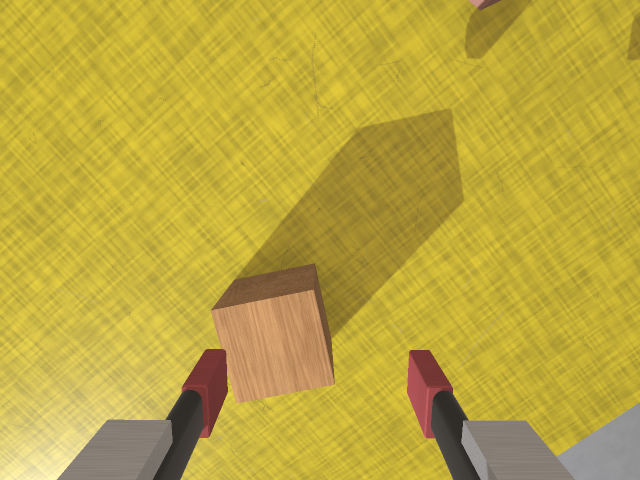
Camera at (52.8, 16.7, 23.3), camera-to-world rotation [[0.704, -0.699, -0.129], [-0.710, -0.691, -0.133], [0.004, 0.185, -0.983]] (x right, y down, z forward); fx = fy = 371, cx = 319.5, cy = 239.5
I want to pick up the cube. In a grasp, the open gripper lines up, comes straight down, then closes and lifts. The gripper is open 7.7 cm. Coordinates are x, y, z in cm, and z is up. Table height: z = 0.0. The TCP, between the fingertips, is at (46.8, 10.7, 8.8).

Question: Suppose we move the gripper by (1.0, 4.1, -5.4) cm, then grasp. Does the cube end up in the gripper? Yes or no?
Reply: No

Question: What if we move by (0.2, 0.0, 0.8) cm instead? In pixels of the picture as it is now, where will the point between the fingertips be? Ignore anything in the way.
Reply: (320, 379)

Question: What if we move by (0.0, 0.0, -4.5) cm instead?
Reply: (317, 327)
